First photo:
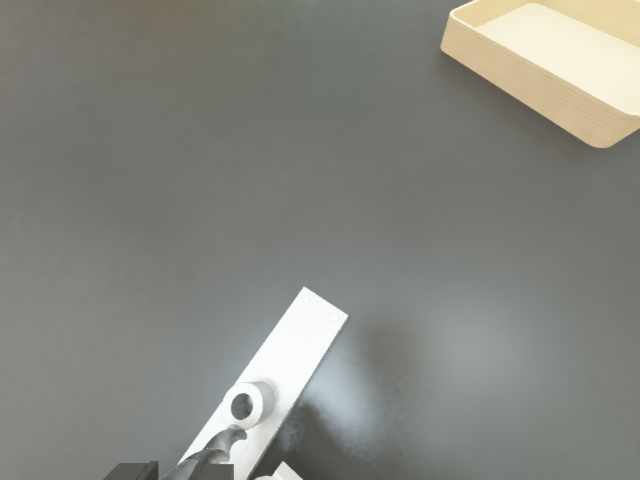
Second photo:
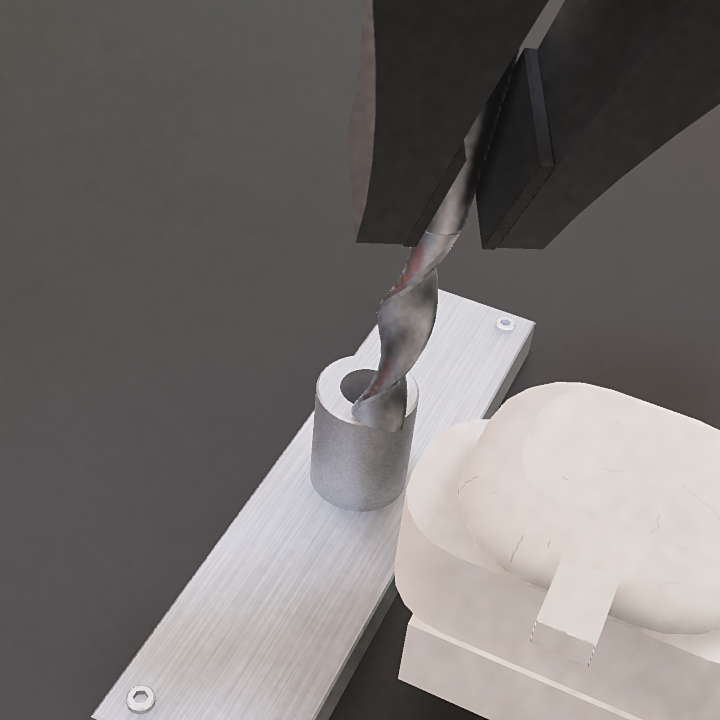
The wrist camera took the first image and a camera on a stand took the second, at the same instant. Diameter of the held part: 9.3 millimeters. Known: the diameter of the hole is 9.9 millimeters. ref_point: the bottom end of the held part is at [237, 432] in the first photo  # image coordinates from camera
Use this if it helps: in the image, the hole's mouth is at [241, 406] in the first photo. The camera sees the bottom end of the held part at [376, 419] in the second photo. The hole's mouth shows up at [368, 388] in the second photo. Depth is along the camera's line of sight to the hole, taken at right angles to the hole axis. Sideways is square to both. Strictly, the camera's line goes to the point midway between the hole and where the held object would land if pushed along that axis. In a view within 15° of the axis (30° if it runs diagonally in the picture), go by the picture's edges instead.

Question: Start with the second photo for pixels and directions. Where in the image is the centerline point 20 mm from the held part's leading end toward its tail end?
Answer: [399, 336]
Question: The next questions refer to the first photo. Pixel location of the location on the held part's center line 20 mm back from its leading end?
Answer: [221, 448]
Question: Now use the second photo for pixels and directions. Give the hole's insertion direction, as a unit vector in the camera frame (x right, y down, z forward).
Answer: [-0.08, 0.74, 0.66]
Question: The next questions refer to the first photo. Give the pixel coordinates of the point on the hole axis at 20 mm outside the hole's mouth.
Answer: [222, 411]
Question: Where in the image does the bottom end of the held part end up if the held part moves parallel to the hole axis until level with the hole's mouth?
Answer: [238, 431]
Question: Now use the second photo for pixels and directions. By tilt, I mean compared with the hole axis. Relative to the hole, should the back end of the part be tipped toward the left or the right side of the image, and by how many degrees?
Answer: Toward the left side, 6 degrees
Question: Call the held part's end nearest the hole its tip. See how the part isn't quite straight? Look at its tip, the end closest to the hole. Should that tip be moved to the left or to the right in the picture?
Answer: Right
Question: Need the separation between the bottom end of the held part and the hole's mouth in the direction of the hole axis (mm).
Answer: 1.0
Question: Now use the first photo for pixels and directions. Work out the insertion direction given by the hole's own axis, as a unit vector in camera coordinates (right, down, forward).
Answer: [0.08, 0.45, 0.89]
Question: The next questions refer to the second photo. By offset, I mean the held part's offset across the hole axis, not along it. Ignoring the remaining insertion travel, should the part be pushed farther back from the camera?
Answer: Yes.
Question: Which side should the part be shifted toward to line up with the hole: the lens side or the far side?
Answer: the far side
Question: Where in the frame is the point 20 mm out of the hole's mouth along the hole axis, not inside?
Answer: [378, 299]
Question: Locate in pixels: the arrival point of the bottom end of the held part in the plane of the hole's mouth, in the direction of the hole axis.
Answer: [375, 423]
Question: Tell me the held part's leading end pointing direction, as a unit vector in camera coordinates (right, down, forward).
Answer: [-0.17, 0.69, 0.70]
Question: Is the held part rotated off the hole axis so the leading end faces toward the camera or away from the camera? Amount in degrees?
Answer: 3 deg away
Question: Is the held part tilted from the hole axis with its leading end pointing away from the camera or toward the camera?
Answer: away
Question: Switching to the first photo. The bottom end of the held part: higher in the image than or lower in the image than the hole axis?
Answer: lower
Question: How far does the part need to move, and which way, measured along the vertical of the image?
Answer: 8.3 mm toward the top
